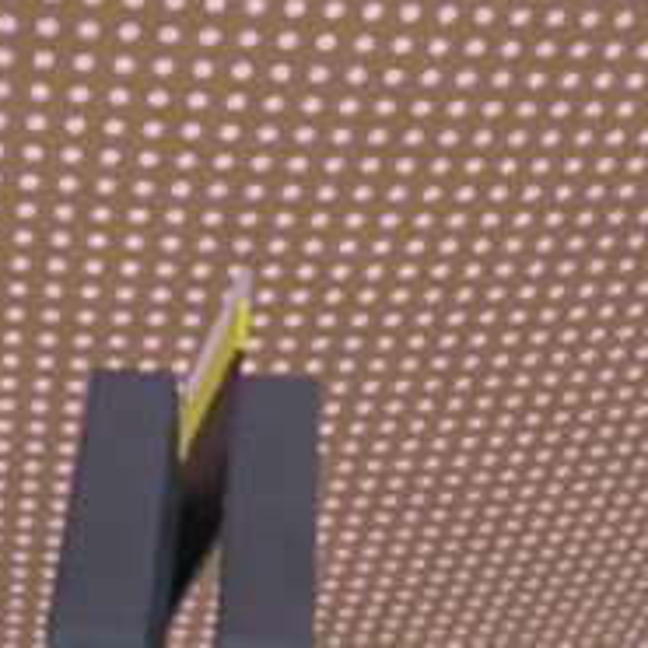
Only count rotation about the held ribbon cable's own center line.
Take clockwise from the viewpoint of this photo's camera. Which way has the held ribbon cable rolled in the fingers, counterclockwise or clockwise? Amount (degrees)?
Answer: Clockwise, 18 deg
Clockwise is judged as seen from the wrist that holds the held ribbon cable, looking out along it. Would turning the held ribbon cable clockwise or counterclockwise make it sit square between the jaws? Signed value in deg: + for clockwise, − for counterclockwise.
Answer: -18
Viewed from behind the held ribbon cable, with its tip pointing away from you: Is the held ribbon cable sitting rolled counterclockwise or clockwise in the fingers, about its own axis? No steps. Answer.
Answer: Clockwise
